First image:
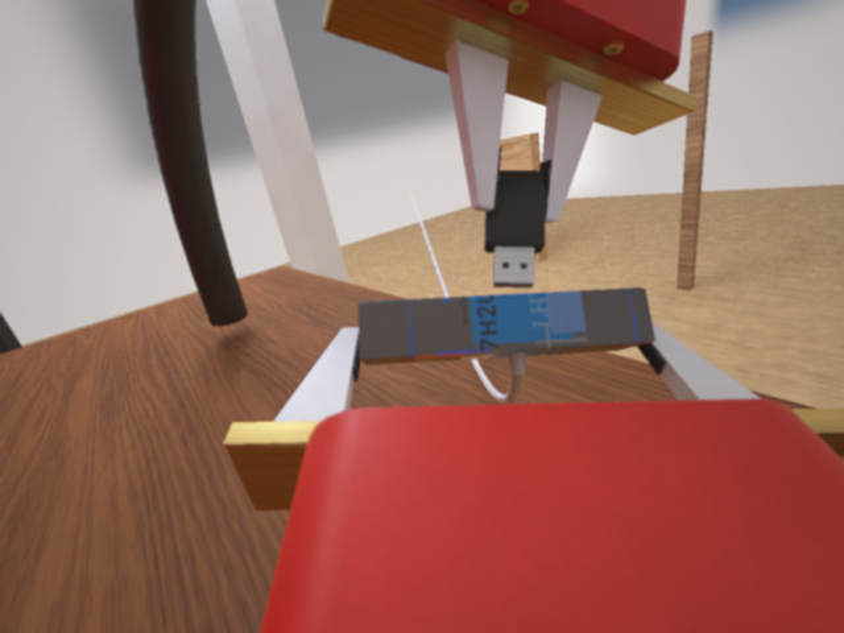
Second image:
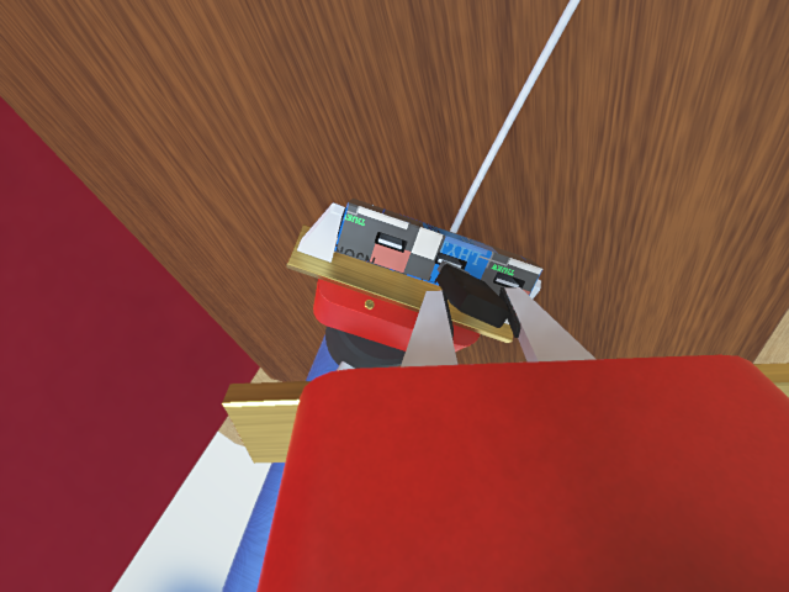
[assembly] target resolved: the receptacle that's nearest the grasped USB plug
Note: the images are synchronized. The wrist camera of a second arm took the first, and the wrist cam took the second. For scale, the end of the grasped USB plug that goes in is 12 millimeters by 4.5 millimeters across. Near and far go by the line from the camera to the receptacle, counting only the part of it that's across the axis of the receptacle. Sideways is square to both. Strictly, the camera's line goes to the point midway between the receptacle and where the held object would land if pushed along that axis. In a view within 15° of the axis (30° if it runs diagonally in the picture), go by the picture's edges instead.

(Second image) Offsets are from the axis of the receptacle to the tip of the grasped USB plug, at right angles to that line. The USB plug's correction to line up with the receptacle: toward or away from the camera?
Toward
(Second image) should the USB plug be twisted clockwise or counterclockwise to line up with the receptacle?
counterclockwise
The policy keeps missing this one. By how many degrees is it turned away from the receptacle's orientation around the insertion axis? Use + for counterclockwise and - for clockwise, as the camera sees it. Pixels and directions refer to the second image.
-8°
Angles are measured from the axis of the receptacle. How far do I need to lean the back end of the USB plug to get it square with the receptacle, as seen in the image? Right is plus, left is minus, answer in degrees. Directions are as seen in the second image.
-6°
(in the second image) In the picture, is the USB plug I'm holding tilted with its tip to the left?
Yes
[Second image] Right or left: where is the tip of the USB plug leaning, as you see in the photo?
left
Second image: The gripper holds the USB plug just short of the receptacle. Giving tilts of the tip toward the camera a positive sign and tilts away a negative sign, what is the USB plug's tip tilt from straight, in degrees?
+5°
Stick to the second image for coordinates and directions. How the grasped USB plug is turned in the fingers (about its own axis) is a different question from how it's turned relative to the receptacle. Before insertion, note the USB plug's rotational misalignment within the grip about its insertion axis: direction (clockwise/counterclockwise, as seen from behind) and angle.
Clockwise, 29°
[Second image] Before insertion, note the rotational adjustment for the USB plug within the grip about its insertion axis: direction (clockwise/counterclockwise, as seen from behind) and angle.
Counterclockwise, 29°
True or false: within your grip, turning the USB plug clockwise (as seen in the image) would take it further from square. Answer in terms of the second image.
True
